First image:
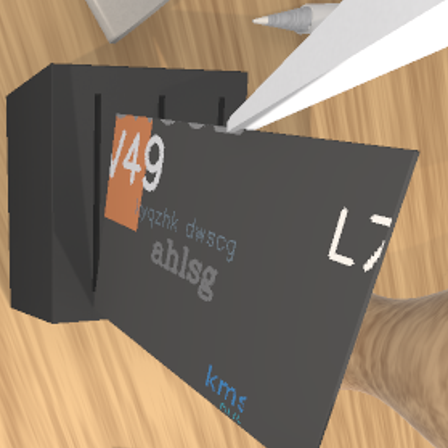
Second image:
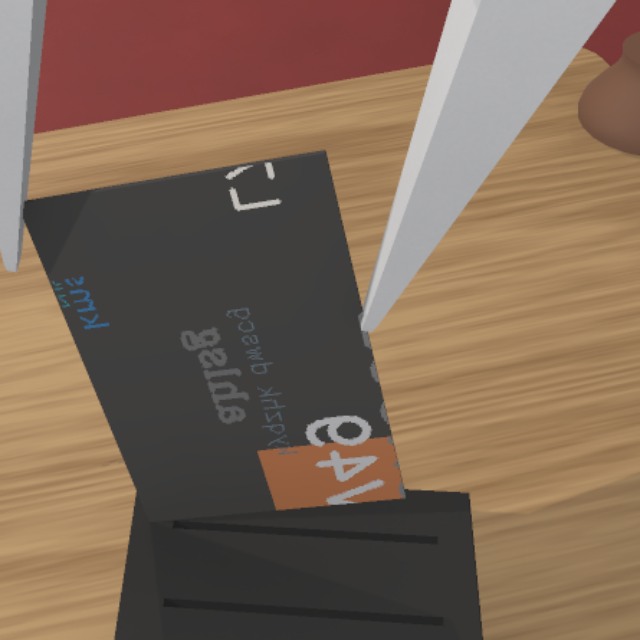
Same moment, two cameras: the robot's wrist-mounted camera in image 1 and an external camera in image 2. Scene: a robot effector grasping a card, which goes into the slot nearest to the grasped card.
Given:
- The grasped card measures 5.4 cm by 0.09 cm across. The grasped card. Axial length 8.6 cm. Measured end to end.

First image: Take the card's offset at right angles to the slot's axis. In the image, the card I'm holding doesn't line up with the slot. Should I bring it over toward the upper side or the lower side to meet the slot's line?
upper
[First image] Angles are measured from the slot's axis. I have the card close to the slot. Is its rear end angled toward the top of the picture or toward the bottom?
Bottom
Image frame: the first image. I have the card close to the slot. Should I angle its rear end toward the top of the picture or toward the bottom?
Top
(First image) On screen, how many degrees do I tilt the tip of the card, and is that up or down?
13°, down
